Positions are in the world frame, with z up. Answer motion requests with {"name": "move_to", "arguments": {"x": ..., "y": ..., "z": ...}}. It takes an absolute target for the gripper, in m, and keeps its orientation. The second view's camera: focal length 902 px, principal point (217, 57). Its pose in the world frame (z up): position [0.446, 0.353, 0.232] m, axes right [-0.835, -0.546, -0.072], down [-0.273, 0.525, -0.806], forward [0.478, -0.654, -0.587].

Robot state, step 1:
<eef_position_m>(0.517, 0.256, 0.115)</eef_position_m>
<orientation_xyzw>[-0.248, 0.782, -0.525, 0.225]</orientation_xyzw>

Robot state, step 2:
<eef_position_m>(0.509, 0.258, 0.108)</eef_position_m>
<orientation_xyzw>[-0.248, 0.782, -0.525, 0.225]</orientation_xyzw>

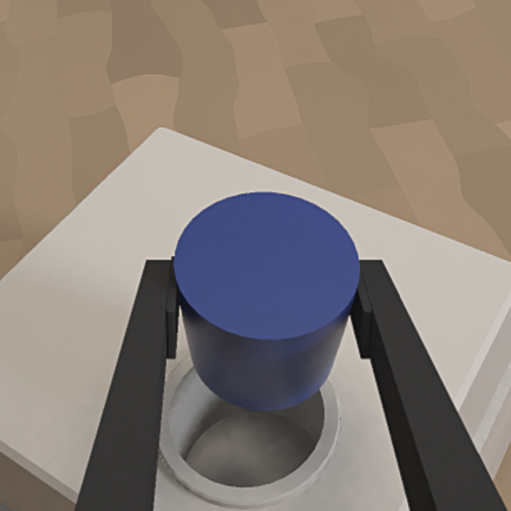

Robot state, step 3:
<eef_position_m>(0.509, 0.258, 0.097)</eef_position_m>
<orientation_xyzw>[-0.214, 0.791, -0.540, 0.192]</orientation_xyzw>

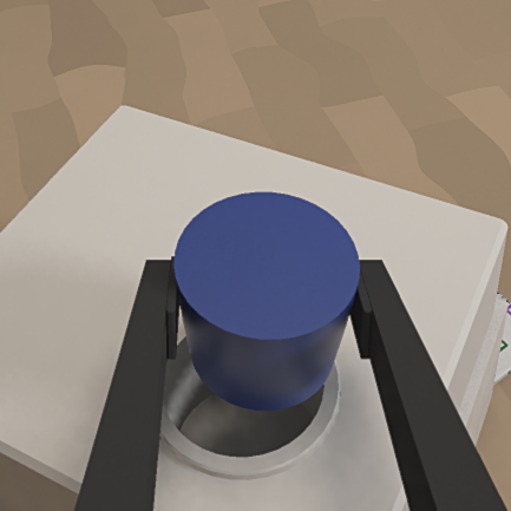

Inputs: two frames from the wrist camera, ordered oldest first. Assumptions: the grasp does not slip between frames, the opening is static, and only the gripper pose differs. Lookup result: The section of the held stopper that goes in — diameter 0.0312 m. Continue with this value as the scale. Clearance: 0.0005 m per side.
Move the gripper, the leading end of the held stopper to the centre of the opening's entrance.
{"name": "move_to", "arguments": {"x": 0.511, "y": 0.263, "z": 0.090}}
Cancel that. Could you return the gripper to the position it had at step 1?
{"name": "move_to", "arguments": {"x": 0.517, "y": 0.256, "z": 0.115}}
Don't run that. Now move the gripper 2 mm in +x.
{"name": "move_to", "arguments": {"x": 0.511, "y": 0.258, "z": 0.097}}
